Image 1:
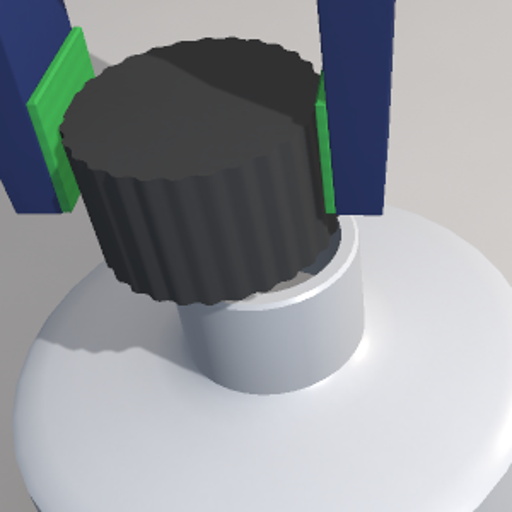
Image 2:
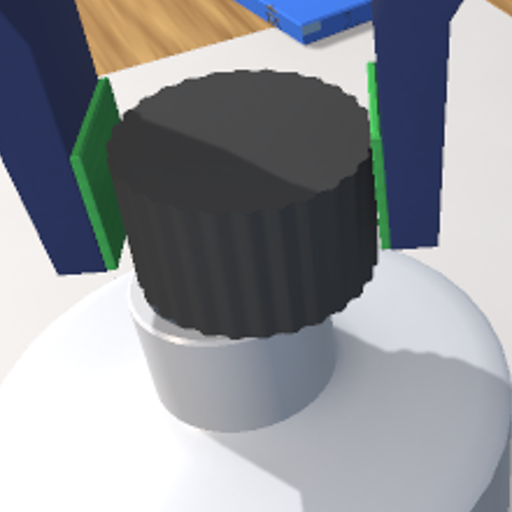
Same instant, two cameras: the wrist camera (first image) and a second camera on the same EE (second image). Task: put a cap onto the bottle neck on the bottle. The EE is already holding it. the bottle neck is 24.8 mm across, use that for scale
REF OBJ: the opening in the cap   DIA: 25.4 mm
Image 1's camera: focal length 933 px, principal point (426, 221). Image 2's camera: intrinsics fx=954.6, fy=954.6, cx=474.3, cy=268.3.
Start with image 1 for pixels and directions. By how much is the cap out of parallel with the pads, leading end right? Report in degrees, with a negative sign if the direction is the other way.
3

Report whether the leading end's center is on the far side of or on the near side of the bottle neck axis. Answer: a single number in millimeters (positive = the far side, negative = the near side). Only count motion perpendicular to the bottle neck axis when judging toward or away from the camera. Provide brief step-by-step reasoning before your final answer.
Image 1: leading end at (223, 222), bottle neck at (262, 238)
Image 2: leading end at (260, 255), bottle neck at (226, 274)
Let g be the gap along the axis, d the offset away from image 1's camera, and s the offset to the right in image 1
s ≈ -4.5 mm
In image 1 it looks 2.8 mm out along the axis: 0.76 g + 0.65 d + 0.02 s = 2.8
In image 2 it looks 1.4 mm out along the axis: 0.77 g - 0.63 d - 0.03 s = 1.4
Solving: g = 2.7 mm, d = 1.3 mm
Answer: 1.3

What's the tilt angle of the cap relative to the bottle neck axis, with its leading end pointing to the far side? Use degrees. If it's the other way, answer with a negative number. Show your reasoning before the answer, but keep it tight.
If it were straight, the cap would be seen about 50° from end-on
It's seen about 52° from end-on
Its rear end leans 52 - 50 = 2° to the far side, so its leading end points to the near side
Answer: -2

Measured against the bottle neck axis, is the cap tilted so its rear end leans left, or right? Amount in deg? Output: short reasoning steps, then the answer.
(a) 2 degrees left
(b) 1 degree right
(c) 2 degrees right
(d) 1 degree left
Leading end at (223, 222)
10 mm back along its center line: (207, 158)
If it were straight, that would be at (210, 158)
The difference has a component of 3.5 px left
At about 8.53 px/mm, that's 3.5 / 8.53 = 0.4 mm
Its rear end leans asin(0.4 / 10) = 2° that way, so its leading end points right
Answer: a

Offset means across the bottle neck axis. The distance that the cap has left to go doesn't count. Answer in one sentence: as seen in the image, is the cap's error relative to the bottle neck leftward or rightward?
Its error is leftward.

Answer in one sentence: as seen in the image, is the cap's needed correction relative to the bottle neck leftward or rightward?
Its needed correction is rightward.
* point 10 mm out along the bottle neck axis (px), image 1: (252, 177)
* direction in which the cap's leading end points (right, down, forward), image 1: [0.05, 0.76, 0.64]
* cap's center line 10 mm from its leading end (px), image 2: (251, 191)
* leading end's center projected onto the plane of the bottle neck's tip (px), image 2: (263, 271)
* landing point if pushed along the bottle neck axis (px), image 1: (226, 238)

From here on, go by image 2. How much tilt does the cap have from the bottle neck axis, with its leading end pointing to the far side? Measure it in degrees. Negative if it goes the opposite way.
1
